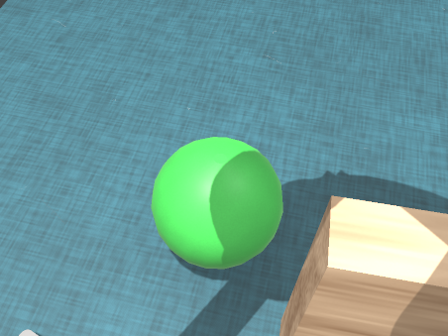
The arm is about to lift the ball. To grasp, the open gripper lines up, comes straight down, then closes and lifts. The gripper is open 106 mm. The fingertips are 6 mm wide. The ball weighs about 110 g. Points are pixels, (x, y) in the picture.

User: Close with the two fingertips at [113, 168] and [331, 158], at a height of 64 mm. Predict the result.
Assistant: It slips out of the fingers as they lift.
